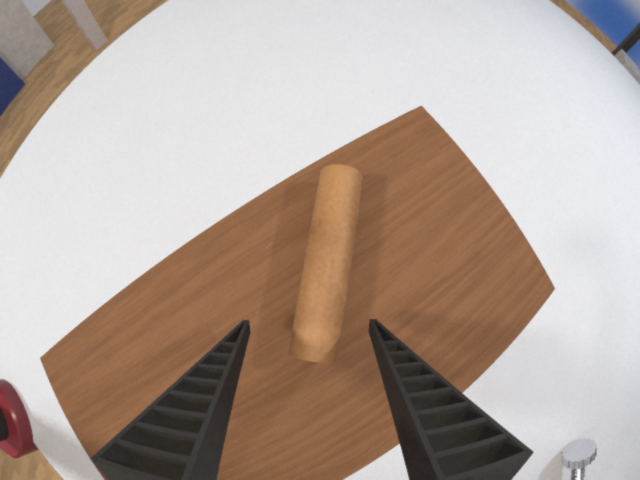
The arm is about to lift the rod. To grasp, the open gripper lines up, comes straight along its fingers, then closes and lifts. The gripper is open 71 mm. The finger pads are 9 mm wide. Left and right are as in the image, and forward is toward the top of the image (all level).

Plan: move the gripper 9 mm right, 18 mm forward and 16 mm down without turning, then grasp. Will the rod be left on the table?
No.
